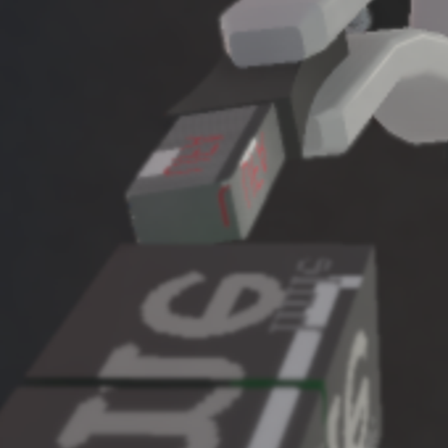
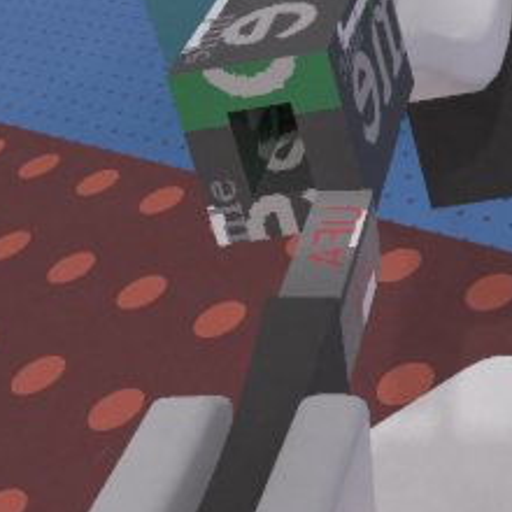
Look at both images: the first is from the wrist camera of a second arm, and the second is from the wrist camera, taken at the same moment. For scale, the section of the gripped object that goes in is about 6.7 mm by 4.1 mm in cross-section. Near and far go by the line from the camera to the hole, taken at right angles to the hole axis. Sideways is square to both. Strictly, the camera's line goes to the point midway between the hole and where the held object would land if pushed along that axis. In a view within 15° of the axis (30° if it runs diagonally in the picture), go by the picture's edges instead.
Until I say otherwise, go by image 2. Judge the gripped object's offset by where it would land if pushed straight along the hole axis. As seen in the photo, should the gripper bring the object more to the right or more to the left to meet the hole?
It should bring it more to the left.
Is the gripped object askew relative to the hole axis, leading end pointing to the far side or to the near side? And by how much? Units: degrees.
near side, 3°
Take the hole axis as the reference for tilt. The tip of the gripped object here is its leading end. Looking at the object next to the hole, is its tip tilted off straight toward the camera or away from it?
Its tip is tilted off toward the camera.
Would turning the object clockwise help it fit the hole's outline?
No.
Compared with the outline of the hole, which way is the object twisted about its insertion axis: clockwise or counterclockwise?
It's twisted clockwise.
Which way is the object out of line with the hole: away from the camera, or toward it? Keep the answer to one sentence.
It is out of line away from the camera.
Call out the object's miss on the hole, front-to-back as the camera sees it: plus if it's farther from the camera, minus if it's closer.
+1.0 mm
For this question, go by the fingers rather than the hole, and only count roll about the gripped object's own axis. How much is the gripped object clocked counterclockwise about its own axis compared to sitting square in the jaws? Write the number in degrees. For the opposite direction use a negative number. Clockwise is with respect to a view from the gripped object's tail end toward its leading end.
0
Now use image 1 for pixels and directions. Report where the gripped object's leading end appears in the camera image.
(184, 217)
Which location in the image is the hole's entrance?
(252, 339)
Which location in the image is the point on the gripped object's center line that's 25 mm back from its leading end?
(264, 83)
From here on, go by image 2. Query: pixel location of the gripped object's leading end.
(350, 226)
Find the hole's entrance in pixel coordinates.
(271, 150)
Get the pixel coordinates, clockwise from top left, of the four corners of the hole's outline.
(226, 112), (290, 102), (315, 188), (252, 198)
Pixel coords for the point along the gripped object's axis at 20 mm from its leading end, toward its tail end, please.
(286, 426)
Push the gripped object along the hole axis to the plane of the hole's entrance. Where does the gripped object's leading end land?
(360, 194)
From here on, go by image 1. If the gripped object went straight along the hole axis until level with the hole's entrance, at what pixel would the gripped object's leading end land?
(164, 249)
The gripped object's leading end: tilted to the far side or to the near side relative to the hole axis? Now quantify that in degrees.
near side, 2°
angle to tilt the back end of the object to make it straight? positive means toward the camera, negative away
+2°
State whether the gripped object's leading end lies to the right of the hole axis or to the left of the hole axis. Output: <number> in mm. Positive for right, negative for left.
-7.2
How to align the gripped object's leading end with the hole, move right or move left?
right
